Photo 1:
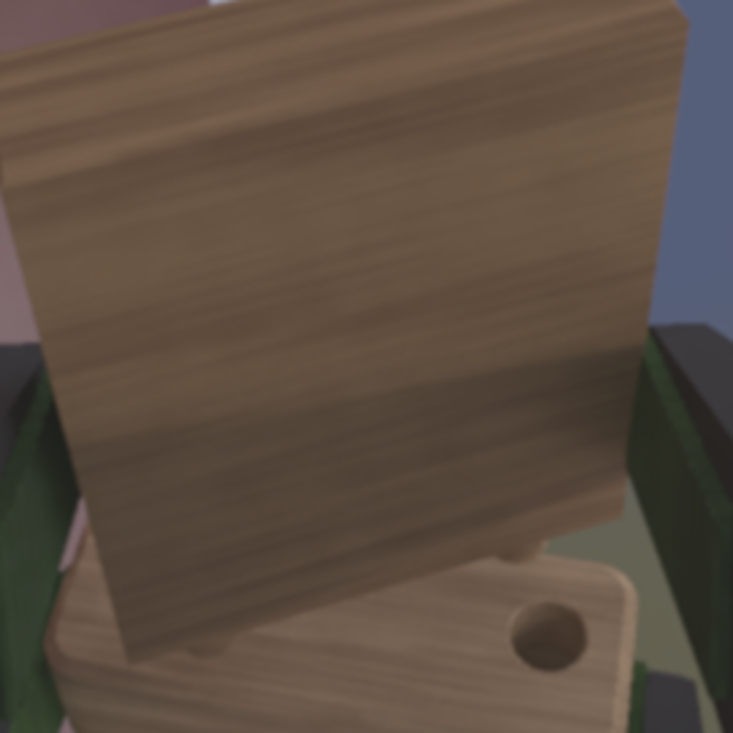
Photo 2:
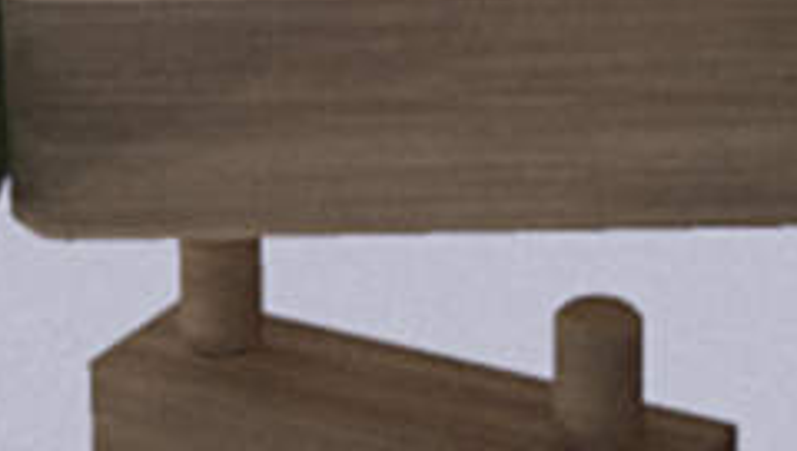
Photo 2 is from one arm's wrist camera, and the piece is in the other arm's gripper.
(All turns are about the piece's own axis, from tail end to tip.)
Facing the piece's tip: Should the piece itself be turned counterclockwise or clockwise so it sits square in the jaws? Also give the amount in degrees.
15.8° counterclockwise

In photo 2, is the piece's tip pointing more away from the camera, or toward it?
toward

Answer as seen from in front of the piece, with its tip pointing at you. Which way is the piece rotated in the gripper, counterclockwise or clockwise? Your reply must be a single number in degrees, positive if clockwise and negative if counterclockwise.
15.8

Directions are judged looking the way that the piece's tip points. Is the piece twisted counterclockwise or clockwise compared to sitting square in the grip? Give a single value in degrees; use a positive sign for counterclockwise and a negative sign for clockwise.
15.8
